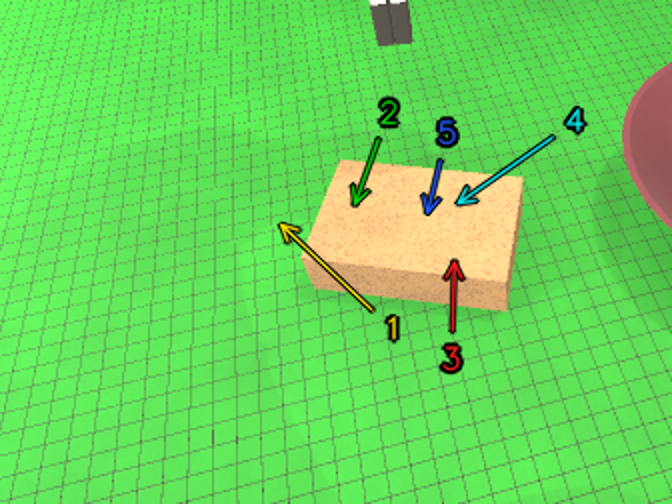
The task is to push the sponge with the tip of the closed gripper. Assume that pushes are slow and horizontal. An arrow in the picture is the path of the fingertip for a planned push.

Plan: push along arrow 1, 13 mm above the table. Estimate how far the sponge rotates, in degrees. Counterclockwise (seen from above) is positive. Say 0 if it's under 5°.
-22
